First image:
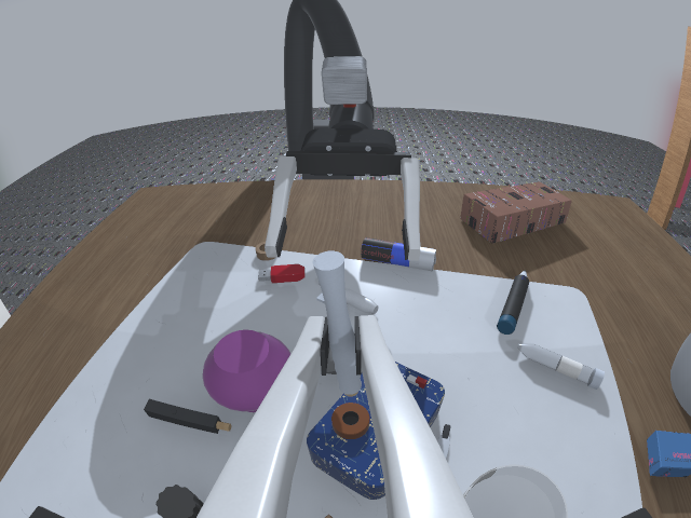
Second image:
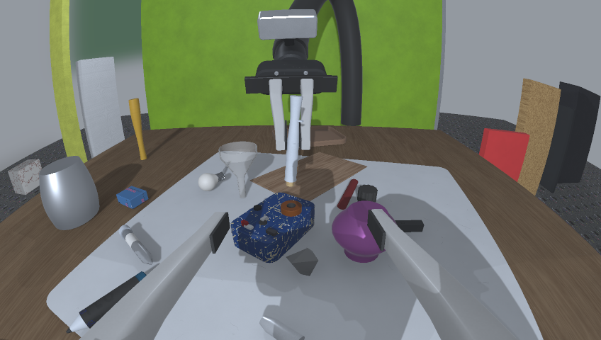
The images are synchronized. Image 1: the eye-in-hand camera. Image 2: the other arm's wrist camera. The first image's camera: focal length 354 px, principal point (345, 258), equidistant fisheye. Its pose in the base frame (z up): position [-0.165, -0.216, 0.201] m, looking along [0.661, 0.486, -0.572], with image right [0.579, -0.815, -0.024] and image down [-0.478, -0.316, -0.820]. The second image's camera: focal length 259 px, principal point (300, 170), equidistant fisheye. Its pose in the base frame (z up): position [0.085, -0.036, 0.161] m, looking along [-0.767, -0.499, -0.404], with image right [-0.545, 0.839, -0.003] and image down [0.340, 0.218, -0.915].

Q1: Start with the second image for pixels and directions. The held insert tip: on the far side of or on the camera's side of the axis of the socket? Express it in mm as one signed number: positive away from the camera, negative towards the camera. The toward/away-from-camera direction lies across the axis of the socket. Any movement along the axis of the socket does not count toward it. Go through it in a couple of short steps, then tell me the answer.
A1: The second image: leading end at (290, 184), socket at (291, 205)
The first image: leading end at (351, 390), socket at (350, 418)
Let g be the gap along the axis, d the offset away from the second image's camera, and s the offset to the right in the second image
s ≈ -0.6 mm
In the second image it looks 18.7 mm out along the axis: 0.85 g + 0.52 d = 18.7
In the first image it looks 13.7 mm out along the axis: 0.49 g - 0.87 d + 0.01 s = 13.7
Solving: g = 23.5 mm, d = -2.5 mm
So: -2.5

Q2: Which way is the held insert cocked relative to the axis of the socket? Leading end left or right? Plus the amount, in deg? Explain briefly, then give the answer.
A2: Leading end at (290, 184)
50 mm back along its center line: (293, 131)
If it were straight, that would be at (289, 131)
The difference has a component of 4.9 px right
At about 1.19 px/mm, that's 4.9 / 1.19 = 4.1 mm
Its tail end leans asin(4.1 / 50) = 5° that way, so its leading end points left
So: Left, 5°

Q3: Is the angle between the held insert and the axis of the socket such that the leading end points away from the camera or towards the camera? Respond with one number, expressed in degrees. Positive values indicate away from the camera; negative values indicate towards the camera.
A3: -2

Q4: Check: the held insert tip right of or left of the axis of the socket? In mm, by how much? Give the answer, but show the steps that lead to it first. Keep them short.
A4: Leading end at (290, 184), socket at (291, 205)
Gap along the axis ≈ 23.5 mm
Pushed straight in, it lands at (290, 206)
Its miss has a component of 0.6 px left
Scale that way ≈ 1.05 px/mm
Offset = 0.6 / 1.05 = 0.6 mm
So: Left, 0.6 mm
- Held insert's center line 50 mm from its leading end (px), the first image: (339, 321)
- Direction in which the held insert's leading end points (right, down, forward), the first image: [0.11, 0.80, 0.59]
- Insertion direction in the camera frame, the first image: [0.02, 0.82, 0.57]
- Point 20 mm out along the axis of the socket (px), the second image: (290, 186)
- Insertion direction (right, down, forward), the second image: [0.00, 0.91, 0.40]
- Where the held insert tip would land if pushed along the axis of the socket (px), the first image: (351, 414)

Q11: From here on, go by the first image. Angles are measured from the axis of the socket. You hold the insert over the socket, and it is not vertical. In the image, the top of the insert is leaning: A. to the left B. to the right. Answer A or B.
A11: A

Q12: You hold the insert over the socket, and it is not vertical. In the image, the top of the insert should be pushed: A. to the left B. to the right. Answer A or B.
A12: B
